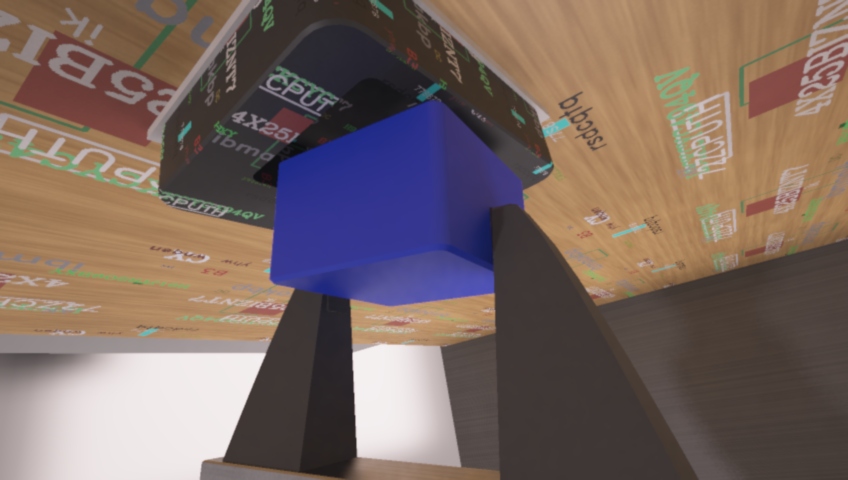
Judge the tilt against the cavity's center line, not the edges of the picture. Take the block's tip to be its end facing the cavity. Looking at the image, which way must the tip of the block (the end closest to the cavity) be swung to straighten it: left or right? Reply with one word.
left
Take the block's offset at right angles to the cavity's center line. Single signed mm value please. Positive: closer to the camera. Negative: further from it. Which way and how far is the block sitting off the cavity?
2.5
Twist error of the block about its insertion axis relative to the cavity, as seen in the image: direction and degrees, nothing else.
clockwise 8.4°
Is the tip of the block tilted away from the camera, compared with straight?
No
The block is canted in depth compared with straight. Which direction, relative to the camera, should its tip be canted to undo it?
Away from the camera
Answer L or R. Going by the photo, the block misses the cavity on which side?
R
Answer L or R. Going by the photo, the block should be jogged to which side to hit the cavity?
L
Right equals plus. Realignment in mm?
-8.1 mm
